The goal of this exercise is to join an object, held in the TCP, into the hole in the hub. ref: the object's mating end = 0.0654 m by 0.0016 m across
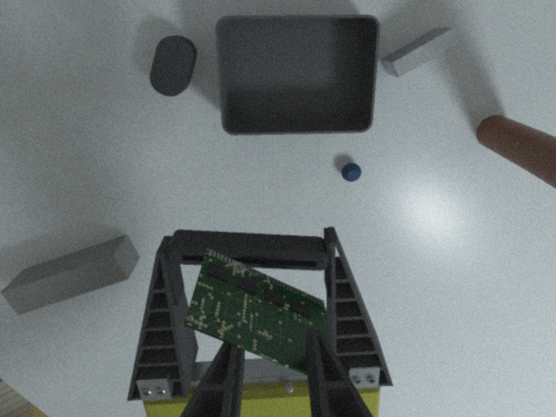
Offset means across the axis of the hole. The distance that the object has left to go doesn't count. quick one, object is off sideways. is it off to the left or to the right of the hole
to the right

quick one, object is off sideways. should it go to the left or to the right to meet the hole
to the left

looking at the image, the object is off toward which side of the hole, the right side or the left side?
the right side

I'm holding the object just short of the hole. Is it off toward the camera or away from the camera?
It's off away from the camera.

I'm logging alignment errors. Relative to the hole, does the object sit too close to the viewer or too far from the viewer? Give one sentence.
It sits too far from the viewer.

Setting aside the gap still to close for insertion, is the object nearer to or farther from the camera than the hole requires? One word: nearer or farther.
farther

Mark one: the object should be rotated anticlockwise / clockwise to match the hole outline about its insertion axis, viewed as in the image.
anticlockwise

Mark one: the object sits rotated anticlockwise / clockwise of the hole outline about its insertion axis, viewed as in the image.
clockwise

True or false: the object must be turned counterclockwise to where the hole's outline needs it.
True

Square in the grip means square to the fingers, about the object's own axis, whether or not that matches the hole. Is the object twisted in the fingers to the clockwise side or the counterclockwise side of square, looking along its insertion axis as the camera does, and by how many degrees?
the clockwise side, 30 degrees
